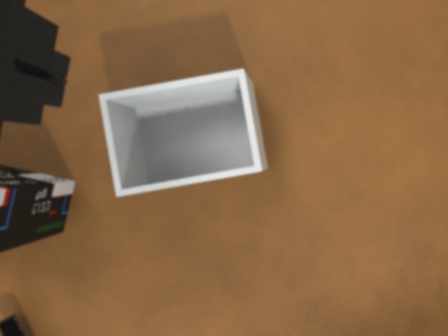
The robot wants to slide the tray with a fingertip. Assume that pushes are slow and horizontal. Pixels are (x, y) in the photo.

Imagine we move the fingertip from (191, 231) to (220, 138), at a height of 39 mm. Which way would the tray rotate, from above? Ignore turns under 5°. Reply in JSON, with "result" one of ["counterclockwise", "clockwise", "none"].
{"result": "counterclockwise"}
